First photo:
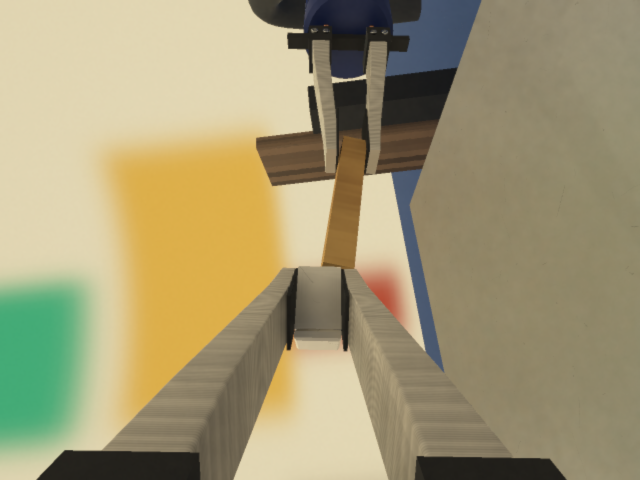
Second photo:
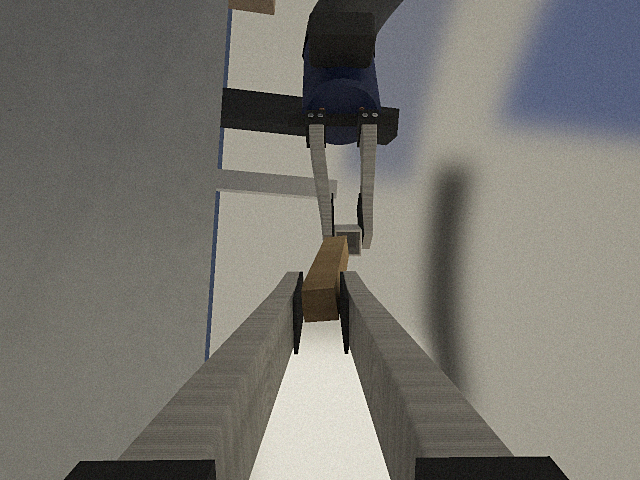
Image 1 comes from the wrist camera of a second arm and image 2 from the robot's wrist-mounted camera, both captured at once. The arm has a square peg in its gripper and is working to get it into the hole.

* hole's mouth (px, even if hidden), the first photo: x=319, y=274
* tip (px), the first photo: x=336, y=272
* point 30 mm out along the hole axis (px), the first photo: x=321, y=219
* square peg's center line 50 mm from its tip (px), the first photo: x=346, y=193
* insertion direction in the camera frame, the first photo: [-0.02, 0.87, -0.50]
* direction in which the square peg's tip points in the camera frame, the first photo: [-0.13, 0.81, -0.57]
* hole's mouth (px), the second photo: x=348, y=243
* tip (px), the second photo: x=336, y=246
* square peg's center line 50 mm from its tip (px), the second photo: x=328, y=273
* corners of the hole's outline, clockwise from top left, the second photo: x=336, y=232, x=359, y=231, x=359, y=254, x=336, y=254
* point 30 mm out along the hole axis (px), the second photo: x=351, y=252
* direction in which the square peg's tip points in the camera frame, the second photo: [0.12, -0.25, 0.96]
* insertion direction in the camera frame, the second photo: [0.00, -0.17, 0.99]
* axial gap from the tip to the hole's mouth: 2.1 mm
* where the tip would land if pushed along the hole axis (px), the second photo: x=336, y=246
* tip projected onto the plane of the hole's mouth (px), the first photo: x=336, y=276
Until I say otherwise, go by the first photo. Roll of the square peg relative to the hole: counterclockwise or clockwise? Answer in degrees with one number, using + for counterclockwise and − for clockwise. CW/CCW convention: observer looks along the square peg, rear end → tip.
7.5
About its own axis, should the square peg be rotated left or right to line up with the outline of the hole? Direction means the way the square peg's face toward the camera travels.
left
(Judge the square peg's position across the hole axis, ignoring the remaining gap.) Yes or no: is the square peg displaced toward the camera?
No
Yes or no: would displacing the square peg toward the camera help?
Yes
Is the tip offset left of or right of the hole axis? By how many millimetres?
right, 7.5 mm
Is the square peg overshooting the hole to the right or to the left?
right
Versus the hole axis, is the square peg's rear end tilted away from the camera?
yes
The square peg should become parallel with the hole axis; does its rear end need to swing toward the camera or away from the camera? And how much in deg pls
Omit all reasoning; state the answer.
toward, 5.0 degrees
